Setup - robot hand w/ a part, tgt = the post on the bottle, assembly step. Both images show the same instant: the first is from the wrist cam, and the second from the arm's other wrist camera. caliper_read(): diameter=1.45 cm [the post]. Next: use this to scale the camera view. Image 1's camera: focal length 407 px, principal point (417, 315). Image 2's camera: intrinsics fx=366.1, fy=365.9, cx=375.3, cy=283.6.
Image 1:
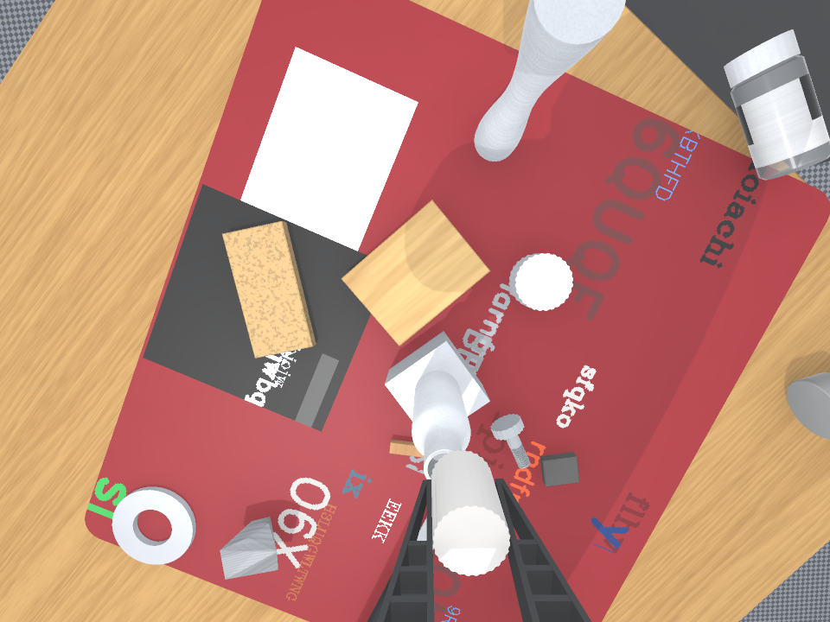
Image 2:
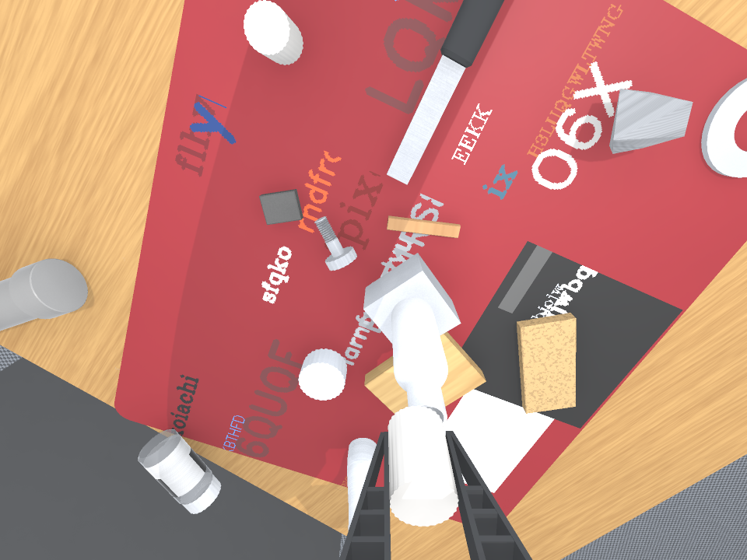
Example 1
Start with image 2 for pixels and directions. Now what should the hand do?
Move the part 5.2 mm right and 1.3 mm to the far side. Then slide it straight on.
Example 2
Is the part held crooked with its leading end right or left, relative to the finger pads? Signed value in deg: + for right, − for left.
0
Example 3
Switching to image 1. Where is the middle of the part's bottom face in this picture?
(461, 478)
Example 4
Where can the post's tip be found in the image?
(444, 469)
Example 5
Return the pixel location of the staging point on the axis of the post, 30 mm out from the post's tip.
(450, 525)
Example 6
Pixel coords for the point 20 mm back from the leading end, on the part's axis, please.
(467, 516)
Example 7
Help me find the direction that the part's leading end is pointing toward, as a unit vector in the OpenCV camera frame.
[0.02, -0.15, 0.99]
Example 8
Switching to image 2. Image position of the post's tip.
(428, 419)
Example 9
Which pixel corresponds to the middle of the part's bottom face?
(415, 427)
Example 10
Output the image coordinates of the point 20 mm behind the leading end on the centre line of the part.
(420, 474)
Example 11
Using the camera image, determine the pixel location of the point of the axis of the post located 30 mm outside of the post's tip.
(439, 490)
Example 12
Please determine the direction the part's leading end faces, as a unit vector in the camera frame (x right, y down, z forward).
[0.02, -0.38, 0.92]
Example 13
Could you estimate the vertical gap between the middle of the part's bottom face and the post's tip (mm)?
4.9 mm
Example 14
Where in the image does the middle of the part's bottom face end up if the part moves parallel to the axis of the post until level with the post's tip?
(414, 417)
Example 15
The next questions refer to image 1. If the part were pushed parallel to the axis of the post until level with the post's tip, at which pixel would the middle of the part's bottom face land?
(460, 471)
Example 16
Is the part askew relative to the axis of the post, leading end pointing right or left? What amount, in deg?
0°
